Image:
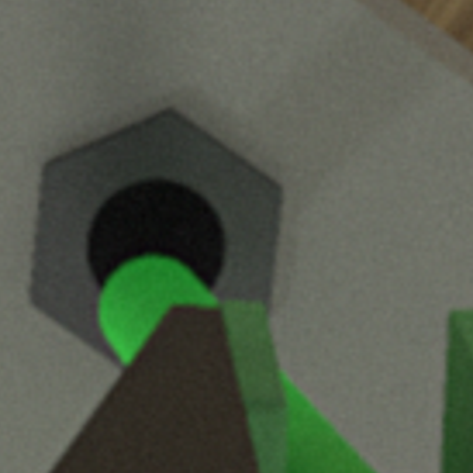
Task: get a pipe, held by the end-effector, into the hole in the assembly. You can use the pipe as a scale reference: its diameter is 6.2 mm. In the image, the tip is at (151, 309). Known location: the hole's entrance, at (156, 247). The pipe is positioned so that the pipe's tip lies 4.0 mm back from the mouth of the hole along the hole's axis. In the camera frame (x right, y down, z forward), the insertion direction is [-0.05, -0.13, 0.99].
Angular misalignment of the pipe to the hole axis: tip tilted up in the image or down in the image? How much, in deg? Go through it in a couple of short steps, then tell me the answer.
Tip at (151, 309)
10 mm back along its center line: (181, 345)
If it were straight, that would be at (154, 347)
The difference has a component of 0.6 px up in the image
At about 17.55 px/mm, that's 0.6 / 17.55 = 0.0 mm
Its back end leans asin(0.0 / 10) = 0° that way
So: 0 degrees

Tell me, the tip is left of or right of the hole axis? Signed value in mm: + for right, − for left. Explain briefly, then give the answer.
Tip at (151, 309), hole at (156, 247)
Gap along the axis ≈ 4.0 mm
Pushed straight in, it lands at (150, 295)
Its miss has a component of 5.6 px left
Scale that way ≈ 16.64 px/mm
Offset = 5.6 / 16.64 = 0.3 mm
So: -0.3

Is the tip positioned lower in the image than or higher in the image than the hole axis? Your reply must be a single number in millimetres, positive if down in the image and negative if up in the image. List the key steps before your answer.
Tip at (151, 309), hole at (156, 247)
Gap along the axis ≈ 4.0 mm
Pushed straight in, it lands at (150, 295)
Its miss has a component of 47.3 px down in the image
Scale that way ≈ 16.33 px/mm
Offset = 47.3 / 16.33 = 2.9 mm
So: 2.9

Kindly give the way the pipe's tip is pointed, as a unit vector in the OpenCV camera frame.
[-0.20, -0.13, 0.97]

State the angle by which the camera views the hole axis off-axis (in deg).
11 degrees

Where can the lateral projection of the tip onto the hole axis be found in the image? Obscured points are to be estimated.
(157, 260)

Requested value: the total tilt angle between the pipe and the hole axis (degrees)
9 degrees
